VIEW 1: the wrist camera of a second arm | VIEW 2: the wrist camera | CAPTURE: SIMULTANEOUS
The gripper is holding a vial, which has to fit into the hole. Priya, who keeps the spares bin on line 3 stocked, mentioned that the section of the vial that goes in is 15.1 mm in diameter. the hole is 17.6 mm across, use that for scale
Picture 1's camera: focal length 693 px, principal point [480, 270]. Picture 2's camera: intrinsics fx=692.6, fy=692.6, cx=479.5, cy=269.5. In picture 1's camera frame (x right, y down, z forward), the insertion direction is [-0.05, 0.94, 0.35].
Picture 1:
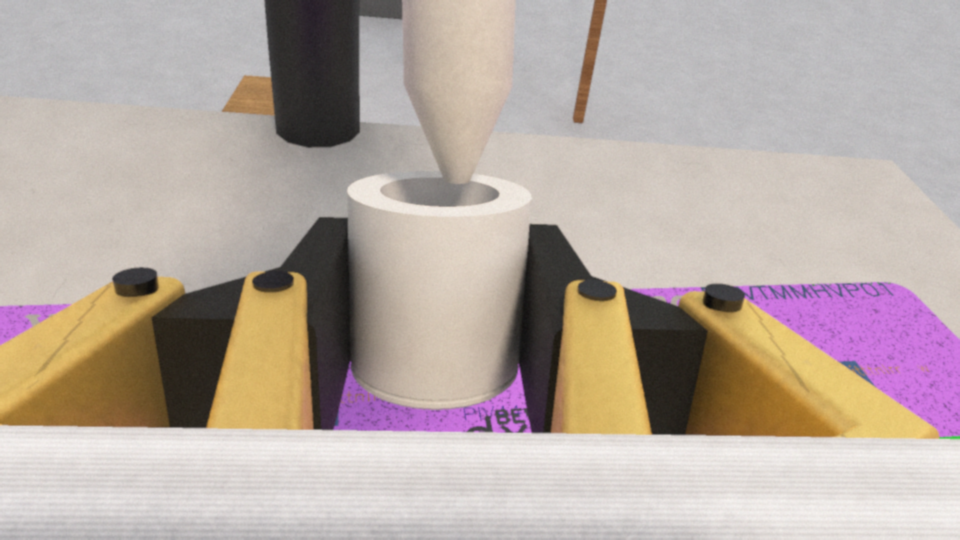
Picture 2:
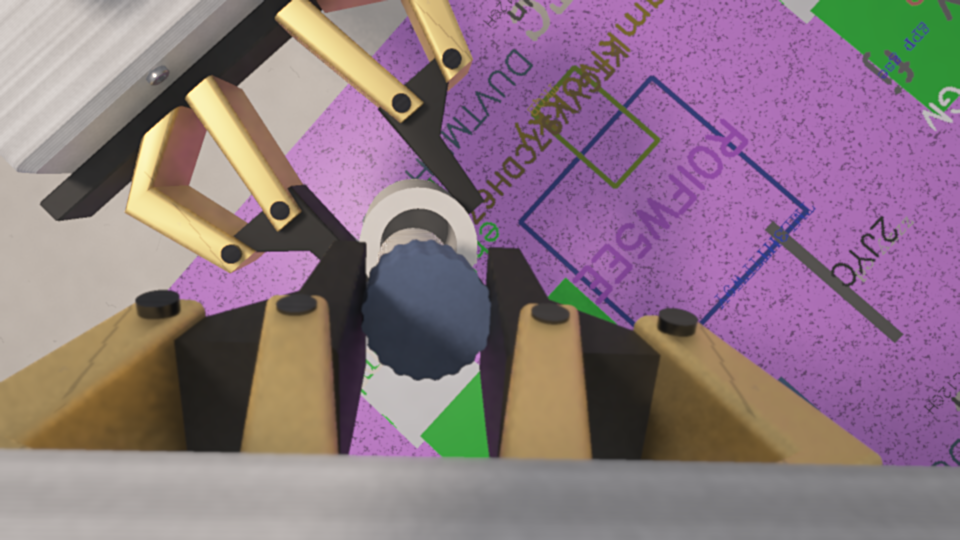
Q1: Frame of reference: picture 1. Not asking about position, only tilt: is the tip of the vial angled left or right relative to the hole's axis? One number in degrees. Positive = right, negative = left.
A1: +1
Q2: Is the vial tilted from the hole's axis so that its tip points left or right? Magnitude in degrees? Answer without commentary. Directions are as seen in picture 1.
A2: 1° right
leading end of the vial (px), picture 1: [457, 180]
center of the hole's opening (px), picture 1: [440, 191]
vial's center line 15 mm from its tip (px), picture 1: [458, 74]
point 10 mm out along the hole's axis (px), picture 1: [442, 122]
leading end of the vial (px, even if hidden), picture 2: [410, 254]
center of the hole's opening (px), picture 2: [418, 246]
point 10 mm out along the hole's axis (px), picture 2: [420, 254]
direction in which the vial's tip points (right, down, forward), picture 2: [-0.14, -0.18, 0.97]
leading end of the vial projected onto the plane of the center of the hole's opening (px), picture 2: [410, 253]
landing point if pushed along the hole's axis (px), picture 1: [456, 191]
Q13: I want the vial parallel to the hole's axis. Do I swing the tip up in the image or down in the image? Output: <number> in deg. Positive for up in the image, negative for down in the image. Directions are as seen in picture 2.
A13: +1
